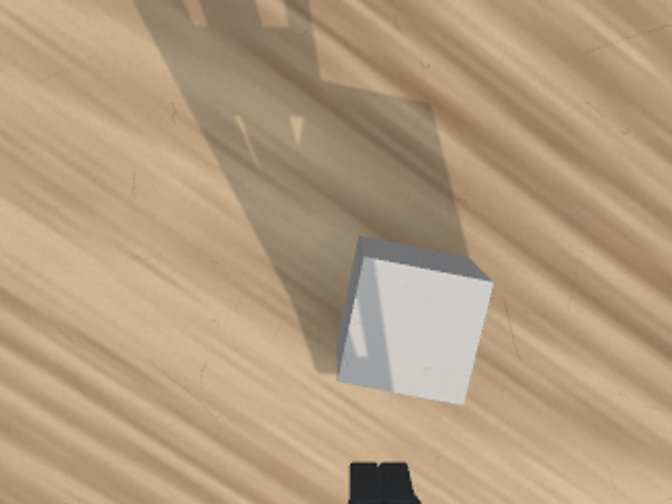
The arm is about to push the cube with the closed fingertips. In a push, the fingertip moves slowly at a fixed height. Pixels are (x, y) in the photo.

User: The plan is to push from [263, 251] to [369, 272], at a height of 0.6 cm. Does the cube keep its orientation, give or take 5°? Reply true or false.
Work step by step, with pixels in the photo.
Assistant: In the photo, it goes mostly right.
The center of mass is at [408, 315]. Projected to the push's height, it's at [405, 308].
The push's line passes above the center of mass.
Pushing right, above the center of mass, turns it clockwise.
Answer: false
